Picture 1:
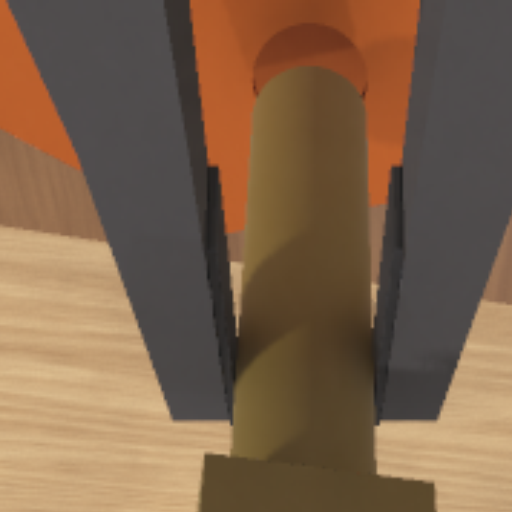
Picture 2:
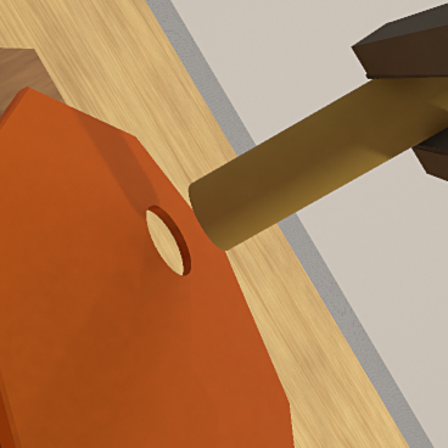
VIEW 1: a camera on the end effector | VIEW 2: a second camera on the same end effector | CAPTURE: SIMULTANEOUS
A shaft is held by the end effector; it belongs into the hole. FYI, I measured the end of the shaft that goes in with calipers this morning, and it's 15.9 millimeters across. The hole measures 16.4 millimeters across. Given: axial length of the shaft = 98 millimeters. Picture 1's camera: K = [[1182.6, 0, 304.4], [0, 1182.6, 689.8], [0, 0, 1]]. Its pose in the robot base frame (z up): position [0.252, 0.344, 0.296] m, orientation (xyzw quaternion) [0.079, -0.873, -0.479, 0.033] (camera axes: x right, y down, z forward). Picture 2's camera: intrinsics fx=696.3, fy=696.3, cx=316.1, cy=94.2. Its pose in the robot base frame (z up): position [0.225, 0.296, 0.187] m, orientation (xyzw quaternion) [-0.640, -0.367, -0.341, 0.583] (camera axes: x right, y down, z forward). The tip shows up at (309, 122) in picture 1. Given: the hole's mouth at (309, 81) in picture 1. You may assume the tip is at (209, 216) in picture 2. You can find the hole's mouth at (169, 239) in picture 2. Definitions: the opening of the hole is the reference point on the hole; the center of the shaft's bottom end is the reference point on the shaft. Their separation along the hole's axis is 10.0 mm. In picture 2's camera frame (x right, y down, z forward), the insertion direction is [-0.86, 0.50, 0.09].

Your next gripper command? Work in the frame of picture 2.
It's lined up and straight, so guide it straight in.
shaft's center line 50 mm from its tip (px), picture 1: (304, 374)
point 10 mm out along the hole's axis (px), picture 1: (308, 122)
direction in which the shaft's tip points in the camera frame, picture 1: [0.01, -0.84, 0.54]
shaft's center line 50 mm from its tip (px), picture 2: (420, 97)
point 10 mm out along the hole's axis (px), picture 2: (210, 216)
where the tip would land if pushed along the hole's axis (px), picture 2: (169, 239)
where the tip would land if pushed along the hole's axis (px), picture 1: (310, 81)

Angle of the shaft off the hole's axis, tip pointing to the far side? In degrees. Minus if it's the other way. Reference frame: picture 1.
0
